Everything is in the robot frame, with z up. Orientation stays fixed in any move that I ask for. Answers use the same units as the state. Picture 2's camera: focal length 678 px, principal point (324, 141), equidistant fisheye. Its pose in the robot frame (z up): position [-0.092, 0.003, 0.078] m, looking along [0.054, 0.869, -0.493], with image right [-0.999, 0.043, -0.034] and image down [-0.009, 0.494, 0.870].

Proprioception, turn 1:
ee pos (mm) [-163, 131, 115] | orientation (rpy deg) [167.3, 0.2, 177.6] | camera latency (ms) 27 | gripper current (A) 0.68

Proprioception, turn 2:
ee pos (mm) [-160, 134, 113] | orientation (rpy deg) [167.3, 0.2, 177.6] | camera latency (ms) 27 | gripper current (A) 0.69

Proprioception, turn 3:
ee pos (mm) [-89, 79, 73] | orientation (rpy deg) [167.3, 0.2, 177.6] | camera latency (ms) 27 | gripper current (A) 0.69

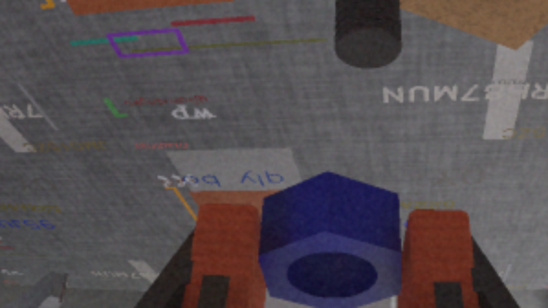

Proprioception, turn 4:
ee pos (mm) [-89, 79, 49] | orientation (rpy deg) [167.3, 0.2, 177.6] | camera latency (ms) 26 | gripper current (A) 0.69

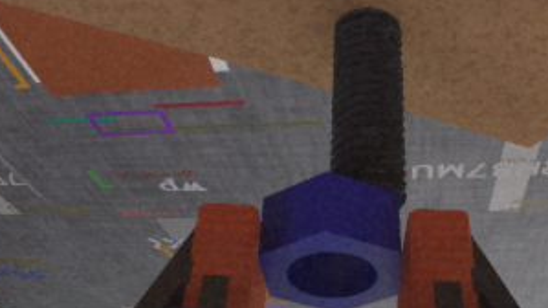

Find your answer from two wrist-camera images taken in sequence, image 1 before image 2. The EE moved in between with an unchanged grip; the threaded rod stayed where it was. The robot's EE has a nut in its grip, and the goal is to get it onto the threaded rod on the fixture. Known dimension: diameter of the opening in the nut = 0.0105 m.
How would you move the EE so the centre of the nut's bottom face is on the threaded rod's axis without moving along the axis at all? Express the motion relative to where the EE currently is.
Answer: [-4, 0, 0]
